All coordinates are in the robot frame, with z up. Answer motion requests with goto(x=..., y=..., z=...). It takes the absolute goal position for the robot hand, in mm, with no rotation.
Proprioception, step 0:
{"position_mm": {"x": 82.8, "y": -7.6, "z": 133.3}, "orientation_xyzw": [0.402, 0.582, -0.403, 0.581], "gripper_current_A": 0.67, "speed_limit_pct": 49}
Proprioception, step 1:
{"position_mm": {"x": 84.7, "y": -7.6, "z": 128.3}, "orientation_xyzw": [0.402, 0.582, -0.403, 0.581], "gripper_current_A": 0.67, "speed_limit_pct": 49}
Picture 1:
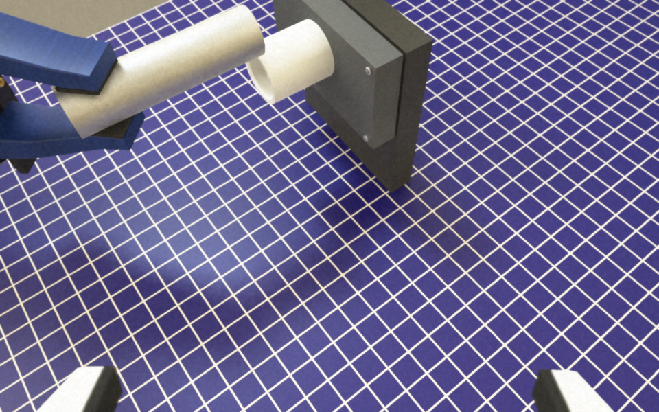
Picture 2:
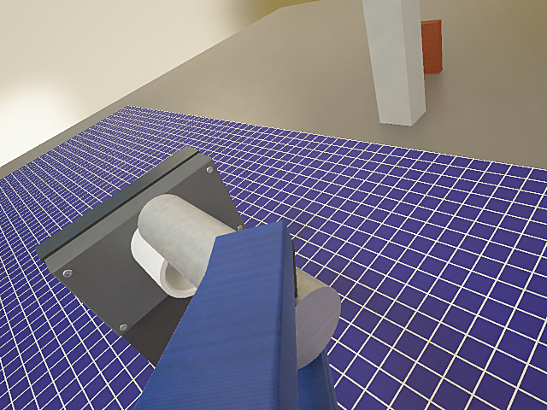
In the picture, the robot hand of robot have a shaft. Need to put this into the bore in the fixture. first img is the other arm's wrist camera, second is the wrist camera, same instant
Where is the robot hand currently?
{"x": 84.7, "y": -7.6, "z": 128.3}
